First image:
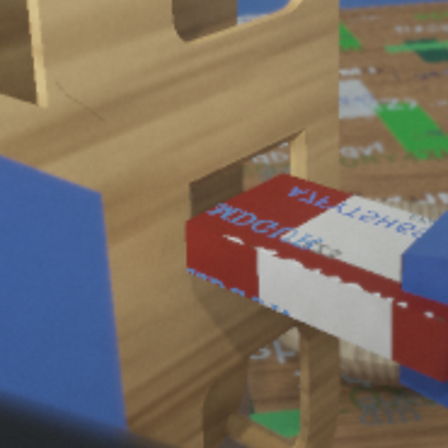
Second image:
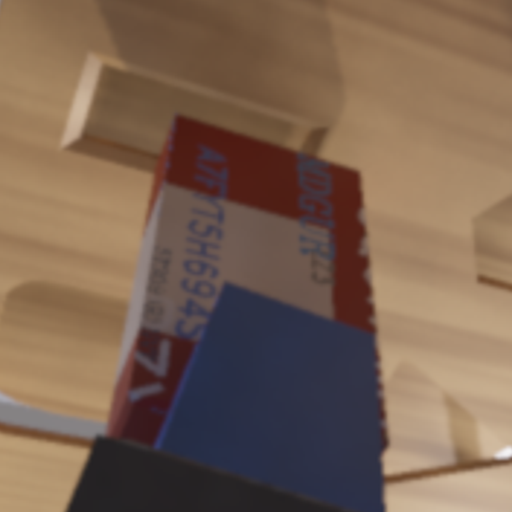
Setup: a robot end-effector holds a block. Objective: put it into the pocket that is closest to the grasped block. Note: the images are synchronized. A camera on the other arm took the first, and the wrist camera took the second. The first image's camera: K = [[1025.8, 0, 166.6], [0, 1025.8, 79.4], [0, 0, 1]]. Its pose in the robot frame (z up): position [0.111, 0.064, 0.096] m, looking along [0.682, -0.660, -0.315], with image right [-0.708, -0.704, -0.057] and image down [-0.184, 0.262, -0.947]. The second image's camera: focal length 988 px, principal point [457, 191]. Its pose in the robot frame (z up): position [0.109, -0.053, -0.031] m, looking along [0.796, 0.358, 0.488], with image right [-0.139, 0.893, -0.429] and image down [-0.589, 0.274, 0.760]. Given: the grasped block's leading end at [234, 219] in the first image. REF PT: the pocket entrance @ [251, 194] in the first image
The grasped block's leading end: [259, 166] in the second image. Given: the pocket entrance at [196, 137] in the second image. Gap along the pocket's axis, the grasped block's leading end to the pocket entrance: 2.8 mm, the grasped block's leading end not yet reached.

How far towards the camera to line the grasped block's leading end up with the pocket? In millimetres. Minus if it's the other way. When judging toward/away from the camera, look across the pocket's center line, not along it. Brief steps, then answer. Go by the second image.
The second image: leading end at [259, 166], pocket at [196, 137]
The first image: leading end at [234, 219], pocket at [251, 194]
Let g be the gap along the axis, d the offset away from the second image's camera, and s the offset to the right in the second image
s ≈ 7.1 mm
In the second image it looks 2.3 mm out along the axis: 0.55 g + 0.83 d - 0.05 s = 2.3
In the first image it looks -1.3 mm out along the axis: 0.8 g - 0.43 d - 0.42 s = -1.3
Solving: g = 2.8 mm, d = 1.3 mm
Final answer: 1.3
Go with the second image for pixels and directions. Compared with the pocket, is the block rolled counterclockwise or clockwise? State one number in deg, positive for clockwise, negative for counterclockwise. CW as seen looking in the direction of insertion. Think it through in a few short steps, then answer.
Across its leading end, its midline runs from [171, 139] to [342, 191]
Matched to the pocket, that would run from [170, 140] to [343, 190]
So it's rolled about 1° clockwise
Final answer: 1
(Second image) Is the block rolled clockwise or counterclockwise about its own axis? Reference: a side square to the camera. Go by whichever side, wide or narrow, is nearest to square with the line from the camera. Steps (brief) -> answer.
Across its leading end, its midline runs from [171, 139] to [342, 191]
Square to the camera, that would run from [167, 162] to [349, 170]
So it's rolled about 18° clockwise
Final answer: Clockwise
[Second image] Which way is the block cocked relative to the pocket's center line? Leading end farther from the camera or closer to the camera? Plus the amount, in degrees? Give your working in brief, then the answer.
If it were straight, the block would be seen about 35° from end-on
It's seen about 35° from end-on
Its rear end leans 35 - 35 = 0°
Final answer: 0 degrees
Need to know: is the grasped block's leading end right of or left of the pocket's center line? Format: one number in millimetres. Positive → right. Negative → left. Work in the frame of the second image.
7.1
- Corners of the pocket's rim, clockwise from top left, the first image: [196, 190], [299, 140], [300, 198], [199, 253]
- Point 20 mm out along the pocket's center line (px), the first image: [364, 232]
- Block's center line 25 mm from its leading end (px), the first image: [383, 274]
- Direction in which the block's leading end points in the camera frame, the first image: [-0.71, -0.18, 0.68]
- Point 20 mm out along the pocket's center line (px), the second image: [181, 251]
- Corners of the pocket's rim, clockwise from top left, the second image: [100, 67], [311, 133], [281, 199], [77, 141]
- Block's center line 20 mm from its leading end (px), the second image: [255, 285]
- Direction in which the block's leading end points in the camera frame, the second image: [-0.14, -0.59, 0.80]
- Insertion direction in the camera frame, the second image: [-0.14, -0.59, 0.80]
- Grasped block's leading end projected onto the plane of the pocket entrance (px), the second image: [260, 152]
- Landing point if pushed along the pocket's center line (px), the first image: [219, 213]
